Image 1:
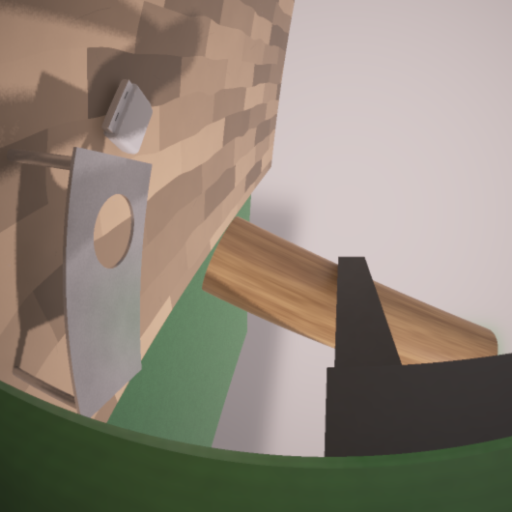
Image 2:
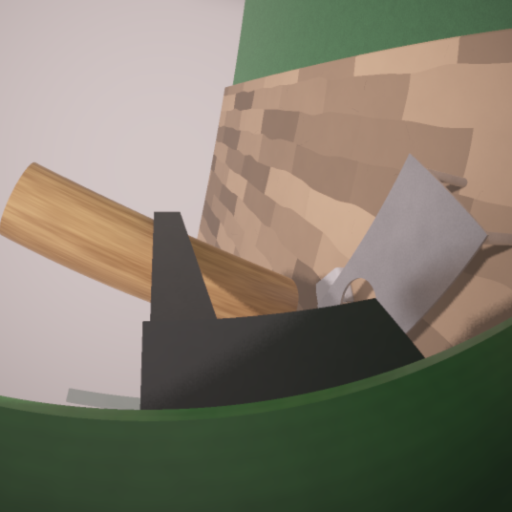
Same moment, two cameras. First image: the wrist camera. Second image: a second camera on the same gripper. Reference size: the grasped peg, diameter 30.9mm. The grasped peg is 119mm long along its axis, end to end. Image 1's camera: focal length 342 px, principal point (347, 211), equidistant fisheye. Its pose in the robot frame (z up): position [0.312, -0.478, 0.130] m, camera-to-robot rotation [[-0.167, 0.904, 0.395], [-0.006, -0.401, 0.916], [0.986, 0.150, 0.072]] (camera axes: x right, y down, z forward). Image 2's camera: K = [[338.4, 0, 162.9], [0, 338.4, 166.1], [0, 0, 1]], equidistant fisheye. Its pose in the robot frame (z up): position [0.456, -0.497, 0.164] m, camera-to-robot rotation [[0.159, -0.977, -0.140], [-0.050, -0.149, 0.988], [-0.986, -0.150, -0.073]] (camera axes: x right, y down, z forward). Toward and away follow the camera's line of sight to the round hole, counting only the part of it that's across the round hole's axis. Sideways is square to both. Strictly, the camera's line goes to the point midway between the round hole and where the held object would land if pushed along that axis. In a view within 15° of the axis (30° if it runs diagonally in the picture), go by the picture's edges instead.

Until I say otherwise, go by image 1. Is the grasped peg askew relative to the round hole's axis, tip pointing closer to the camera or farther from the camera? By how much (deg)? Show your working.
If it were straight, the grasped peg would be seen about 74° from end-on
It's seen about 83° from end-on
Its rear end leans 83 - 74 = 9° farther from the camera, so its tip points closer to the camera
Final answer: Closer, 9 degrees
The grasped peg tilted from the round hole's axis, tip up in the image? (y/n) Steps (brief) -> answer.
Tip at (220, 253)
50 mm back along its center line: (339, 308)
If it were straight, that would be at (352, 274)
The difference has a component of 36.5 px down in the image
At about 2.62 px/mm, that's 36.5 / 2.62 = 13.9 mm
Its rear end leans asin(13.9 / 50) = 16° that way, so its tip points up in the image
Final answer: Yes
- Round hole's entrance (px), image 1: (115, 231)
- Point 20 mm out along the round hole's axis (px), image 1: (155, 240)
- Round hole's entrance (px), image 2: (356, 307)
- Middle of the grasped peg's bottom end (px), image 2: (275, 308)
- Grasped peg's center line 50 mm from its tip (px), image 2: (178, 272)
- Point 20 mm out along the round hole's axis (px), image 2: (325, 308)
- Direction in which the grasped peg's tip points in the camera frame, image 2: [0.89, 0.44, 0.15]
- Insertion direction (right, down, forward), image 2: [0.99, 0.15, 0.07]
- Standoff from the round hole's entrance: 48.2 mm
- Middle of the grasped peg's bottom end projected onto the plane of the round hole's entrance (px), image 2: (357, 307)
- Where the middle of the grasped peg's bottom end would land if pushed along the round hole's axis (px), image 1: (115, 231)
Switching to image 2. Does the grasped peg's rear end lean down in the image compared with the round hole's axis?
No
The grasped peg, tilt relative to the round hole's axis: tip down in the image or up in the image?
Down
